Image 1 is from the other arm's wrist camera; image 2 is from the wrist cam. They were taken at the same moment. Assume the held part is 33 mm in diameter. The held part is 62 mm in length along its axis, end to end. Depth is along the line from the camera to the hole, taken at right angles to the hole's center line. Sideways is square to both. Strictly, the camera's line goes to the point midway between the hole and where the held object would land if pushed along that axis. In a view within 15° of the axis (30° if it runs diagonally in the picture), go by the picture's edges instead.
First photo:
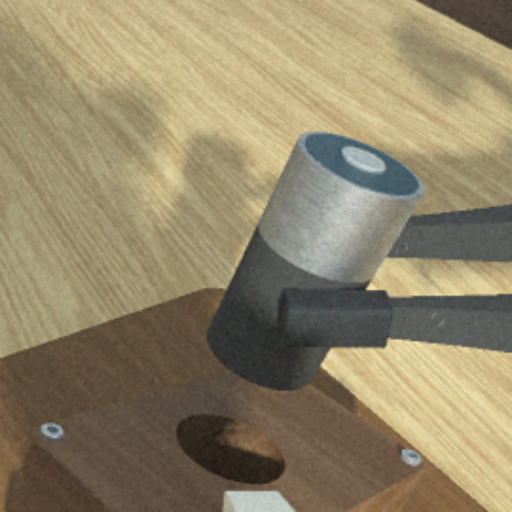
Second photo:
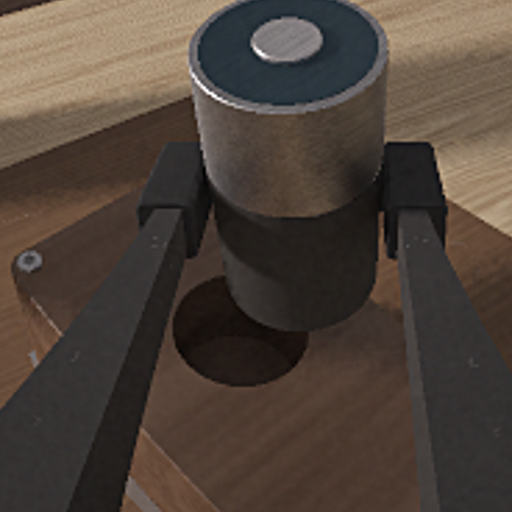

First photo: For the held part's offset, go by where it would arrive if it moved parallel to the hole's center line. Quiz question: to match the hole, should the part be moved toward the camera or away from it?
Toward it
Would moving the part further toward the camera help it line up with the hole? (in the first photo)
Yes
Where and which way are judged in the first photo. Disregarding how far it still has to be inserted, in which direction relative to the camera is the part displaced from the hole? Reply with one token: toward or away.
away
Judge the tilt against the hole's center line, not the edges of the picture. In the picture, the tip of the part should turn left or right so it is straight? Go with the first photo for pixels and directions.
right
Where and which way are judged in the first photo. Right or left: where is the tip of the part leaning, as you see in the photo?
left
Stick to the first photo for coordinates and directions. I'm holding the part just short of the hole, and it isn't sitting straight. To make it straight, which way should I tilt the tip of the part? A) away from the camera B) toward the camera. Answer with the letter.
B
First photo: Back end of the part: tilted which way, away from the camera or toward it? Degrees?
Toward the camera, 7°
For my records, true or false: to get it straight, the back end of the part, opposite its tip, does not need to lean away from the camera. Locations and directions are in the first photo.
False
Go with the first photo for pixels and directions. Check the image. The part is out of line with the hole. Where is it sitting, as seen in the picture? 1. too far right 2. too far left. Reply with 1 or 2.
2
